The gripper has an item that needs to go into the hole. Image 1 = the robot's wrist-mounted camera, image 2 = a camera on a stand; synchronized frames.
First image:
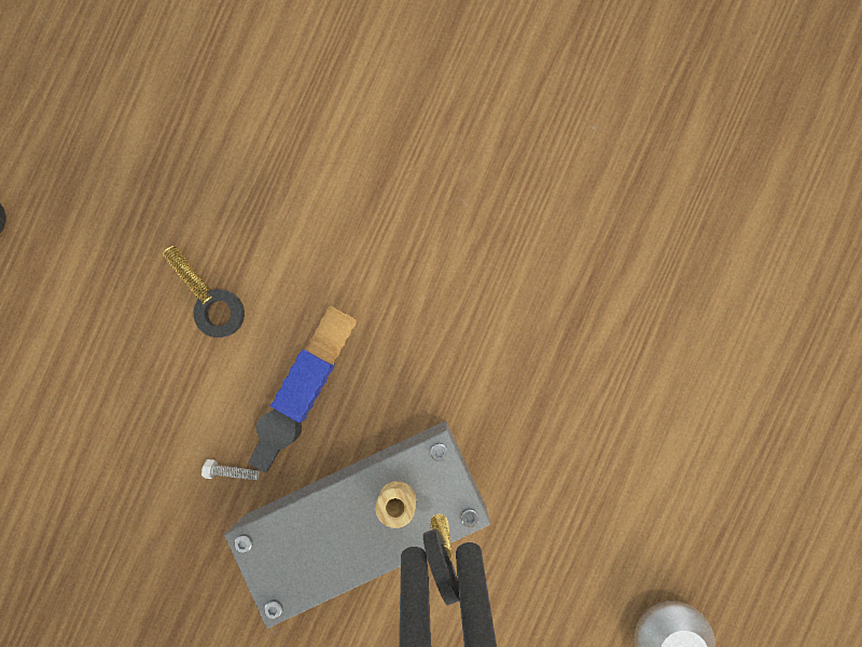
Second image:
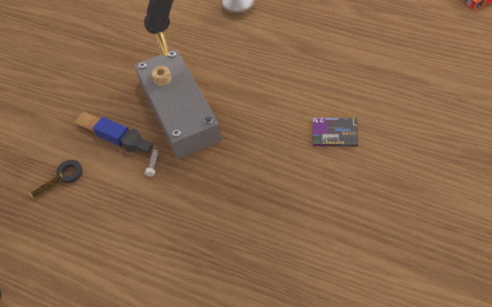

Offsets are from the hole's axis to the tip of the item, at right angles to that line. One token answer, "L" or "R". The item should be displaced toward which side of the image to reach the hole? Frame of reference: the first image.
L
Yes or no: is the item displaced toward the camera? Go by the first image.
No
